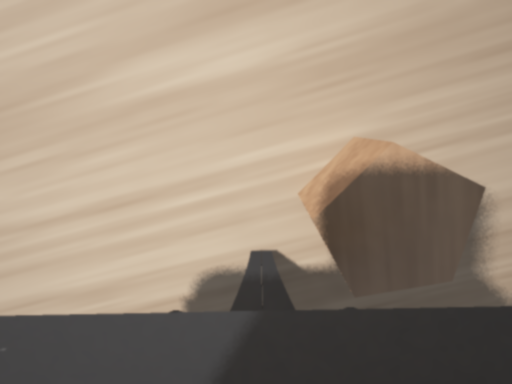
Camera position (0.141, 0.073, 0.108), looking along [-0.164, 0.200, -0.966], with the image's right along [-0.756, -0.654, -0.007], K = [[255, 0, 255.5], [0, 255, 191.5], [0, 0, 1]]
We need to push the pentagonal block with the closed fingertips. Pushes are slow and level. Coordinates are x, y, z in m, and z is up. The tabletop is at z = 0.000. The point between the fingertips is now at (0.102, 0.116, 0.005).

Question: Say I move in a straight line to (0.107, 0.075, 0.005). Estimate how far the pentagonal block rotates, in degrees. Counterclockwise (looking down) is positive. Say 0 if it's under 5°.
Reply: -29

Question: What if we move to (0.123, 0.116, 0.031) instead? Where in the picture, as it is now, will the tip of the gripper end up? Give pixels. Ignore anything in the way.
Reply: (216, 260)

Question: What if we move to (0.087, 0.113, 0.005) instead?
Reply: (290, 273)

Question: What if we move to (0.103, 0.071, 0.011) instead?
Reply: (336, 187)

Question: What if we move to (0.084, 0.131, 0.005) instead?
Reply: (268, 302)
